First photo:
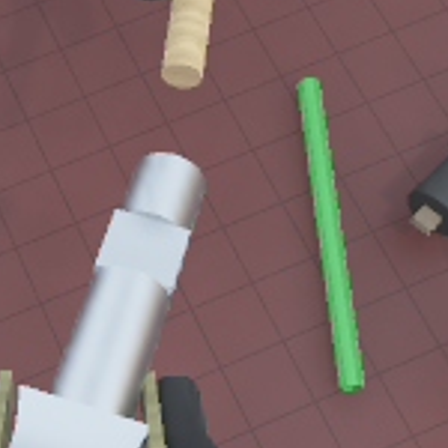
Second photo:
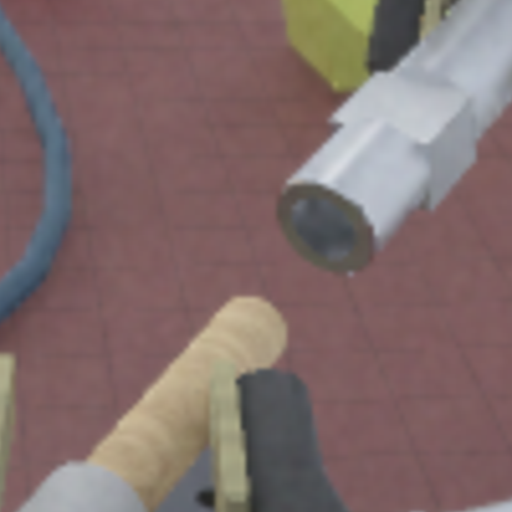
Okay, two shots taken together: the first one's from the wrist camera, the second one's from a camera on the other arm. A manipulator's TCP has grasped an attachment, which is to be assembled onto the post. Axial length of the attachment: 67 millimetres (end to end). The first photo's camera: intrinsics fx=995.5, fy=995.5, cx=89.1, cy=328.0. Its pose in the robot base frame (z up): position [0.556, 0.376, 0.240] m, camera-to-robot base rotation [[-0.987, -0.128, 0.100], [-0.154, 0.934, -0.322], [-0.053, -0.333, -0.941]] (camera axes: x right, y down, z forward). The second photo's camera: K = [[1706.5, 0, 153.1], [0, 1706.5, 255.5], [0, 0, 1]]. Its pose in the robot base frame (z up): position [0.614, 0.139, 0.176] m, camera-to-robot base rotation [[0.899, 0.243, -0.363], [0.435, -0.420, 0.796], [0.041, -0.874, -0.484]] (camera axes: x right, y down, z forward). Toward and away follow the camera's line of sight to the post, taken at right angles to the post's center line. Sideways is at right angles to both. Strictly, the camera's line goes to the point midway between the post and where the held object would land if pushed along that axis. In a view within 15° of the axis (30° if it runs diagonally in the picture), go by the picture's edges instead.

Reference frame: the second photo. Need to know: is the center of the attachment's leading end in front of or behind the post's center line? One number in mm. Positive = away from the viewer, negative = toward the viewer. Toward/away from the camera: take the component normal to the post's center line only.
-0.9

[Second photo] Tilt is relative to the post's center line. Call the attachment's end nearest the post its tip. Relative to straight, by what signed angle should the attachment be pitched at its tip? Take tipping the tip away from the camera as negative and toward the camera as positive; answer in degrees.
+14.6°

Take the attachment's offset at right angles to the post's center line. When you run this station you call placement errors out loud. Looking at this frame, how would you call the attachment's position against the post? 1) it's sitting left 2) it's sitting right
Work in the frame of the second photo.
1

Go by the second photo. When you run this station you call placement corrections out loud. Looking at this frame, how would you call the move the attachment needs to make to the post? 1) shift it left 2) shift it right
2
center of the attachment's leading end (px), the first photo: [170, 177]
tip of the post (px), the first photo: [181, 76]
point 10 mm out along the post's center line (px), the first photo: [174, 125]
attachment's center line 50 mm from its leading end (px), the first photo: [80, 433]
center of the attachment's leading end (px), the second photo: [323, 228]
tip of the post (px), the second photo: [253, 329]
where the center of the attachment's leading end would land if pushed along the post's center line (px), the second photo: [248, 315]
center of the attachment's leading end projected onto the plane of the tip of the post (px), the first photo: [185, 71]
